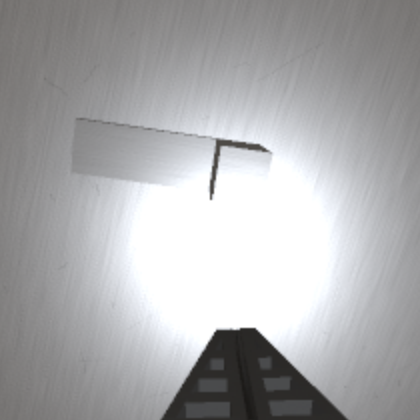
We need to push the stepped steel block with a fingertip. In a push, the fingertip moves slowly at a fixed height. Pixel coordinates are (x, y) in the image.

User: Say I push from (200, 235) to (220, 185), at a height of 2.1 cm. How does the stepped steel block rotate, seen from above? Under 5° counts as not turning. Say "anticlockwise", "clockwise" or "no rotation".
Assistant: anticlockwise
